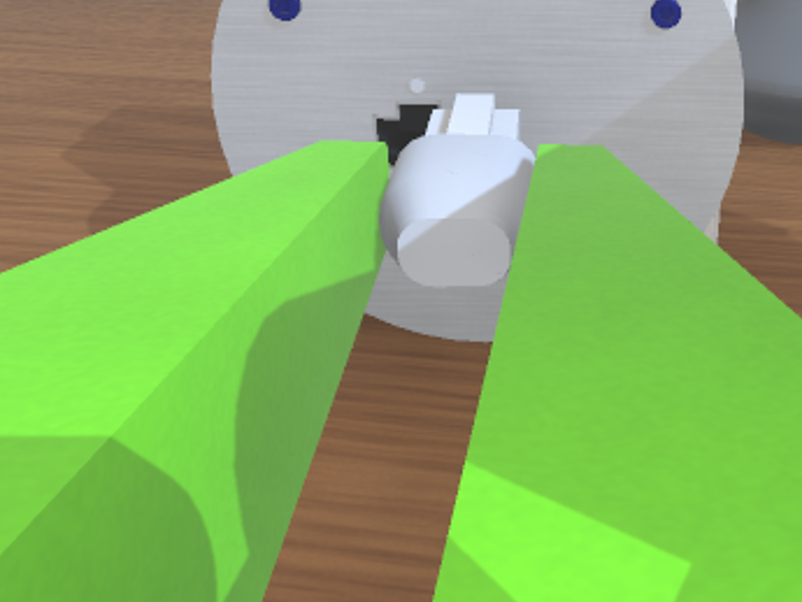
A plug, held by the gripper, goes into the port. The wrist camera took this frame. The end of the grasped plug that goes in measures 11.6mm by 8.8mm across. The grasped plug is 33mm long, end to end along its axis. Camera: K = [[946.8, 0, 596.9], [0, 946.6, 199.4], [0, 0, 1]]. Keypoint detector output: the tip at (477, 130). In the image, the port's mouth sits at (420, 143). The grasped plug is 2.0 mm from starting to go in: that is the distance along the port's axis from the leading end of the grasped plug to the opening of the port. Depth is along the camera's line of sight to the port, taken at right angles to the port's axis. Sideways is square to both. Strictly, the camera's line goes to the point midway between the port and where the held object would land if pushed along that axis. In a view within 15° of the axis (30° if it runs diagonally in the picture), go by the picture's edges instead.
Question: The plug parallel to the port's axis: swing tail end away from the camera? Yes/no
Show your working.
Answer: If it were straight, the plug would be seen about 20° from end-on
It's seen about 24° from end-on
Its tail end leans 24 - 20 = 4° away from the camera, so its tip points toward the camera
=> no
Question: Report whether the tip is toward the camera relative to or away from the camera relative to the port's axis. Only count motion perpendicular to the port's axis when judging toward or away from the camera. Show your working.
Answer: Tip at (477, 130), port at (420, 143)
Gap along the axis ≈ 2.0 mm
Pushed straight in, it lands at (479, 125)
Its miss has a component of 39.0 px toward the camera
Scale that way ≈ 6.67 px/mm
Offset = 39.0 / 6.67 = 5.8 mm
=> toward
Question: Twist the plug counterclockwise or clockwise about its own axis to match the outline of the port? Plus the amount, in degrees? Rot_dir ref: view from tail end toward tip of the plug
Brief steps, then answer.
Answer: Across its tip, its midline runs from (434, 130) to (519, 130)
Matched to the port, that would run from (434, 130) to (519, 130)
So it's rolled about 0°
=> 0 degrees
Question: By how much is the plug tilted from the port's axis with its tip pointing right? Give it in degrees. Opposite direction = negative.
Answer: -4
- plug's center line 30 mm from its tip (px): (457, 238)
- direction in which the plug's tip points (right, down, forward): [-0.04, -0.46, 0.89]
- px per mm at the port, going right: 7.2
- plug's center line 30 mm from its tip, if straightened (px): (446, 220)
